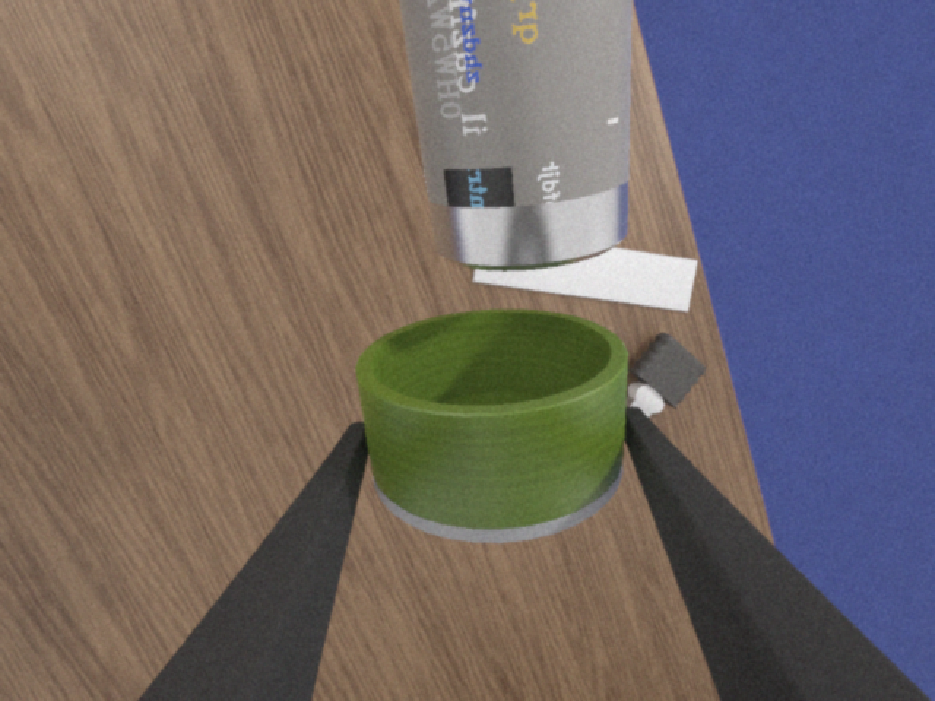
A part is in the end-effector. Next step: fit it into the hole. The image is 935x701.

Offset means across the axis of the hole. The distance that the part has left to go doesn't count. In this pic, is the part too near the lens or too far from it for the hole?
Too far
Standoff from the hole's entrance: 20.0 mm
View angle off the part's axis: 74°
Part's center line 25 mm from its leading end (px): (522, 141)
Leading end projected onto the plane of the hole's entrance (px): (531, 314)
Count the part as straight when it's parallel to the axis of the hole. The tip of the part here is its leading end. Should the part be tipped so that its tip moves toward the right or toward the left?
Its tip should move toward the left.
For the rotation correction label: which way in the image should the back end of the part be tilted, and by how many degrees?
Right, 2°
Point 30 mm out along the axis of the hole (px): (481, 221)
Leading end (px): (529, 242)
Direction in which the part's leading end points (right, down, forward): [0.11, 0.89, 0.44]
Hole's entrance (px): (489, 349)
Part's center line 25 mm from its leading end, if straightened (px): (526, 140)
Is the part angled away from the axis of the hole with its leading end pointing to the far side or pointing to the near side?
Far side
